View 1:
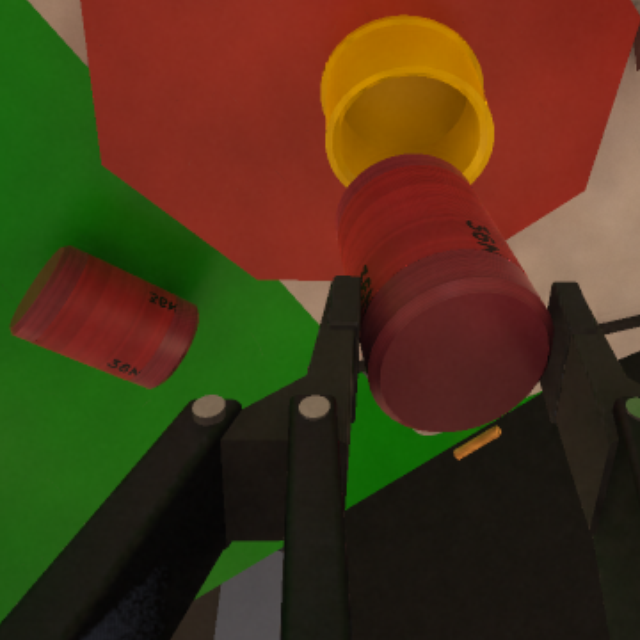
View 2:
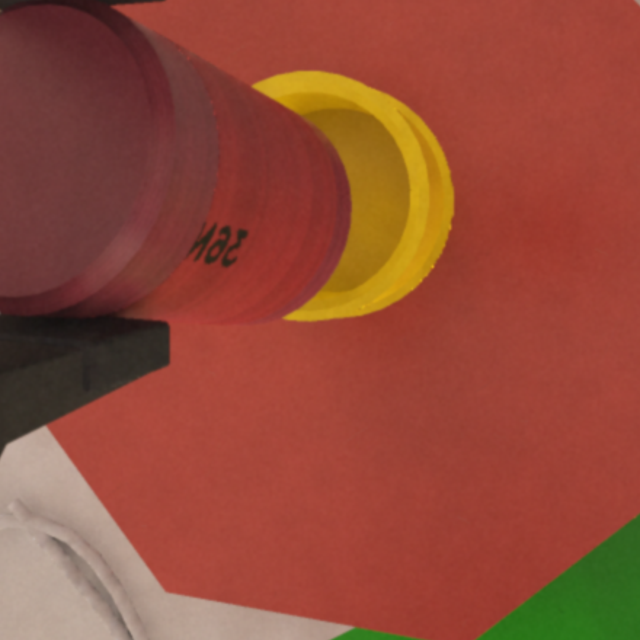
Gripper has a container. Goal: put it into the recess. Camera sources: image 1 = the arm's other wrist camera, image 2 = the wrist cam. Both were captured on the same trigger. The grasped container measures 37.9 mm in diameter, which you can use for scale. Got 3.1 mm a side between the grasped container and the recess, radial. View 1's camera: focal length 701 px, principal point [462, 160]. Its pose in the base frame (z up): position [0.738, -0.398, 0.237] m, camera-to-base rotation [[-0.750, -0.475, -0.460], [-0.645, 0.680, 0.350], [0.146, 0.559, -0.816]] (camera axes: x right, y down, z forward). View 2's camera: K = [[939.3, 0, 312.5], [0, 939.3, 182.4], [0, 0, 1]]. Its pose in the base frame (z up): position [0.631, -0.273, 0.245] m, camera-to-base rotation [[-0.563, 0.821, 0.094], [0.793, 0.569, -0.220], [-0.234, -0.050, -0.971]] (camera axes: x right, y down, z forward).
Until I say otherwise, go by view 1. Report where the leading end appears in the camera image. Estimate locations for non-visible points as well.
[405, 215]

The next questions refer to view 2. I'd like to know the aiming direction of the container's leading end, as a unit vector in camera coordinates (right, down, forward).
[0.38, 0.16, 0.91]

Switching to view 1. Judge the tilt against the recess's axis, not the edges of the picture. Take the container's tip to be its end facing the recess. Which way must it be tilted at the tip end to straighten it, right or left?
right

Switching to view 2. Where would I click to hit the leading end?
[252, 214]

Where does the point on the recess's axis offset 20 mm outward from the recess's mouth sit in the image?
[278, 191]

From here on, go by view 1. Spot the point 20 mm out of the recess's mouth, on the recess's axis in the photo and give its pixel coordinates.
[417, 180]

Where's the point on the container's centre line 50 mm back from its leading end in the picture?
[454, 334]

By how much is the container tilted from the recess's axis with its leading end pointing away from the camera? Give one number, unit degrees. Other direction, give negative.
8

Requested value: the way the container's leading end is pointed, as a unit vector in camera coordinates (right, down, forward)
[-0.27, -0.42, 0.87]

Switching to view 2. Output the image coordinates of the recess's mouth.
[304, 195]

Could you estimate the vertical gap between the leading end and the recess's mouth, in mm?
36 mm

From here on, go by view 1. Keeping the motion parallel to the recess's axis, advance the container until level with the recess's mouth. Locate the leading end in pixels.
[396, 142]

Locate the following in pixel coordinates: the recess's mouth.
[411, 142]

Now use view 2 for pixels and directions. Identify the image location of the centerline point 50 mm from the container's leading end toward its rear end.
[73, 162]

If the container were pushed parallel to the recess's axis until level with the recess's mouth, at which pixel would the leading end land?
[303, 217]

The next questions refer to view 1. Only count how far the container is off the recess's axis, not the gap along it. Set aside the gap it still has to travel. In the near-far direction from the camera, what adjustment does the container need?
Move it farther from the camera.

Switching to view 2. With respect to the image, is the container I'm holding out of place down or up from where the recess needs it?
down
